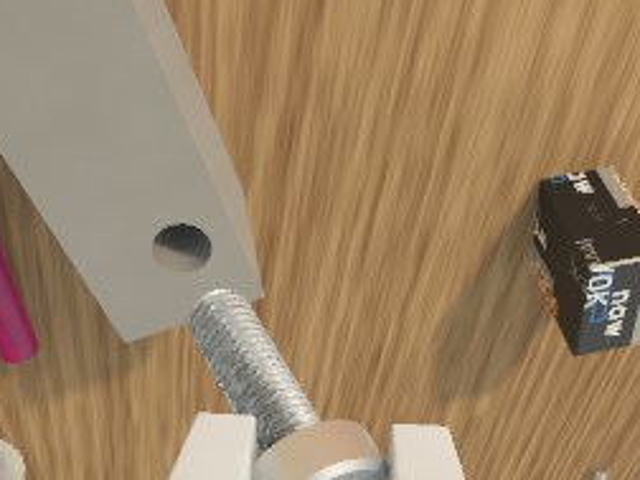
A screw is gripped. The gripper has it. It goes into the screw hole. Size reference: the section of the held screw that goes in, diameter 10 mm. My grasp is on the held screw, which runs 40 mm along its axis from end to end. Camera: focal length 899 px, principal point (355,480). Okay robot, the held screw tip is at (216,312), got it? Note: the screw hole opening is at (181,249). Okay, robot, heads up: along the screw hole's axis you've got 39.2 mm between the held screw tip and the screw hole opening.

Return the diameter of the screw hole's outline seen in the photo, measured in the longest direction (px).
60 px

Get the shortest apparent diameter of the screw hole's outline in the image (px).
49 px

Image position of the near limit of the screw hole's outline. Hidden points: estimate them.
(178,224)

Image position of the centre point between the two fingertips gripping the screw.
(320,475)

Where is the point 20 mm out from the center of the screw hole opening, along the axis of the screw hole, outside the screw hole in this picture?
(190,317)

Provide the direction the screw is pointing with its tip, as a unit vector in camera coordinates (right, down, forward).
[-0.46, -0.74, 0.49]

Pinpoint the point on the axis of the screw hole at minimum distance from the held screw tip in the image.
(199,393)

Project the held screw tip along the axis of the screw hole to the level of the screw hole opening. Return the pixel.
(195,168)

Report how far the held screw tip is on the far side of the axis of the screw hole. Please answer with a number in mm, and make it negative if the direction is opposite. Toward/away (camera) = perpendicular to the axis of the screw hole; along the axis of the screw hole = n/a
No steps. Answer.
-17.0

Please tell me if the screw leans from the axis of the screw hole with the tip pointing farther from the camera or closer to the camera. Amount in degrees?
Closer, 4 deg

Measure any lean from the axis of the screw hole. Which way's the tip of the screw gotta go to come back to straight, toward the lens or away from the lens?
Away

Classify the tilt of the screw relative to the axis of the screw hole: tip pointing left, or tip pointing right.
Left

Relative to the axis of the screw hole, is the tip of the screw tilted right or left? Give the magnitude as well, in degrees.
Left, 16 deg
